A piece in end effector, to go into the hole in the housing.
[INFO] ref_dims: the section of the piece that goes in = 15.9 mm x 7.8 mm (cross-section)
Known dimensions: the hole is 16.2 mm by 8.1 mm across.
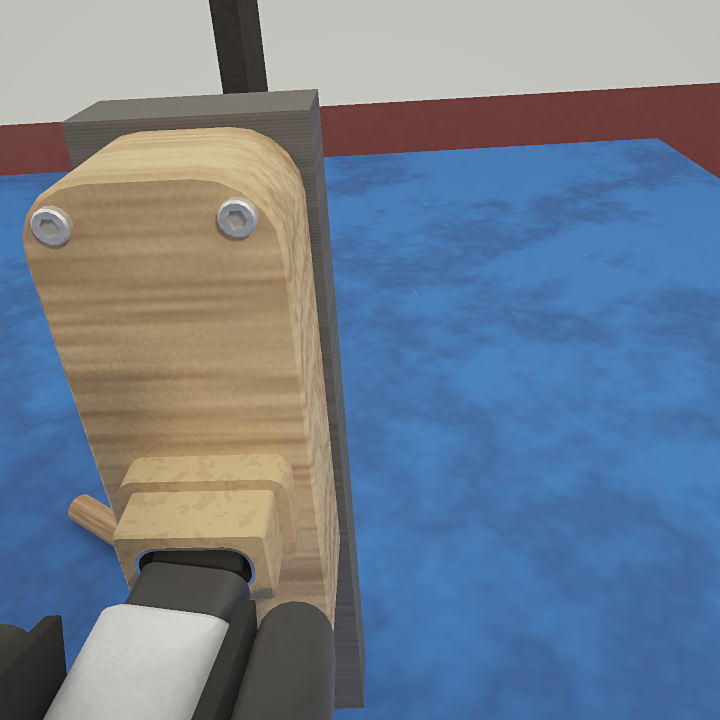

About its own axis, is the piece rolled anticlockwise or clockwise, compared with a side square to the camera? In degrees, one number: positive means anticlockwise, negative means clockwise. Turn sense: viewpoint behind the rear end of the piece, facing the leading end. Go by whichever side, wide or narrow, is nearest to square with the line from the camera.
26
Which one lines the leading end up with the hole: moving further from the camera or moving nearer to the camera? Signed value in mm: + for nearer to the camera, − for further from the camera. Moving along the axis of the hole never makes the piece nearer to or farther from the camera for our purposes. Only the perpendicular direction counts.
1
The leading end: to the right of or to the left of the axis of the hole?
right
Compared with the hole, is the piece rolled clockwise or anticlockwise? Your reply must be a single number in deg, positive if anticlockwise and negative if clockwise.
0
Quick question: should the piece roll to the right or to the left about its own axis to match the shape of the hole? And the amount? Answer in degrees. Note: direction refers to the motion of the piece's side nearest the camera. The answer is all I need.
0°
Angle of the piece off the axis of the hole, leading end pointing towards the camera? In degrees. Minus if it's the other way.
7
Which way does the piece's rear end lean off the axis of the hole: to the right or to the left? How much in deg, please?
7° left
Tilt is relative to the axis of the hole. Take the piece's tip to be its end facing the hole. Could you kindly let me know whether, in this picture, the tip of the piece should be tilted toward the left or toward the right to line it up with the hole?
The tip should be tilted toward the left.
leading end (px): [196, 582]
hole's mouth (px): [195, 569]
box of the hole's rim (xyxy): [139, 549, 251, 589]
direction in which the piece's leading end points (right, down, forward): [0.18, -0.58, 0.79]
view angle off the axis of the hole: 51°
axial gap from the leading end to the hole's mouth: 1 mm
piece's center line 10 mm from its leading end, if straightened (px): [178, 644]
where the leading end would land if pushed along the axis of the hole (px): [199, 574]
